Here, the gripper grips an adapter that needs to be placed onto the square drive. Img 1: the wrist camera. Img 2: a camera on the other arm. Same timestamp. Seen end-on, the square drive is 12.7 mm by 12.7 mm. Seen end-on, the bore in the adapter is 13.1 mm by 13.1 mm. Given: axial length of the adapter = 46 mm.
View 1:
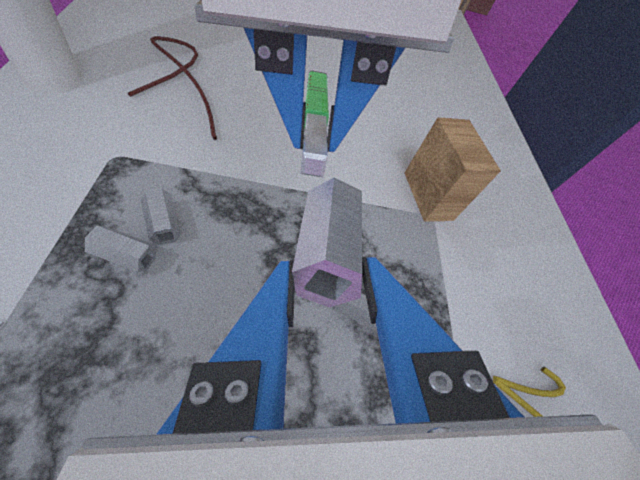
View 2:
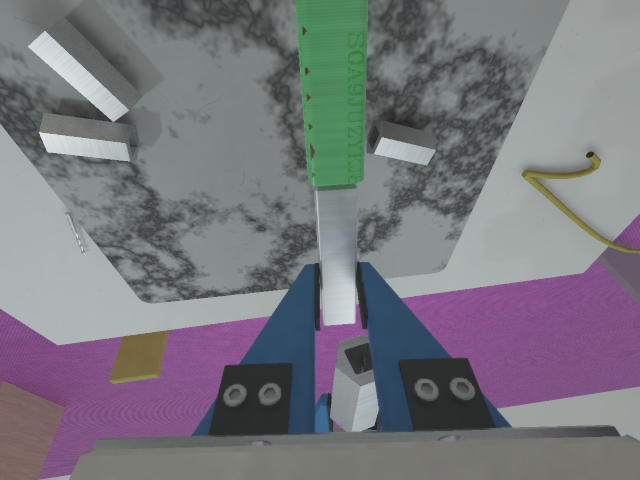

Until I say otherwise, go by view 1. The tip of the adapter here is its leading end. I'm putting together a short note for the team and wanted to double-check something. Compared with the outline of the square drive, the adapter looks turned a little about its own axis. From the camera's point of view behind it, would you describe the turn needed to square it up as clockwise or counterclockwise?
Counterclockwise
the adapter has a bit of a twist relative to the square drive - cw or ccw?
cw
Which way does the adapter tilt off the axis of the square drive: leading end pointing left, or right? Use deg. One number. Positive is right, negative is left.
+5
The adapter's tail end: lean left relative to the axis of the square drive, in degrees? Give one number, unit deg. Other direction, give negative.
+5
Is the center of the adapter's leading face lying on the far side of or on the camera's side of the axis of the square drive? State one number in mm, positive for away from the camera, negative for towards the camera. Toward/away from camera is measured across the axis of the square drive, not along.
+2.7
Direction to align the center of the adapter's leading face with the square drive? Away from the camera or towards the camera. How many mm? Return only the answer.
towards, 2.7 mm
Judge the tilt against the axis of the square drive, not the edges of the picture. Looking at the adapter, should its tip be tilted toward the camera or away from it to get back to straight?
away
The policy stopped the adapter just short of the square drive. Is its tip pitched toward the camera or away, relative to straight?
Its tip is pitched toward the camera.
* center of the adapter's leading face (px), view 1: (335, 202)
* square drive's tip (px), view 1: (313, 166)
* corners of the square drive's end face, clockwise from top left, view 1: (304, 156), (325, 159), (321, 177), (302, 174)
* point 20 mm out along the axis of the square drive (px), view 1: (312, 187)
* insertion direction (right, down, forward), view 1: [0.00, -0.66, 0.75]
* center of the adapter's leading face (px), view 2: (362, 357)
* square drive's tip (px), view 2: (338, 316)
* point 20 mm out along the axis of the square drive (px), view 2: (339, 349)
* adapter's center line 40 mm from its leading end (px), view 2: (354, 402)
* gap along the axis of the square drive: 28.2 mm
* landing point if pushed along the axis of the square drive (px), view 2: (363, 312)
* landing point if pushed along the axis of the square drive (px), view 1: (333, 171)
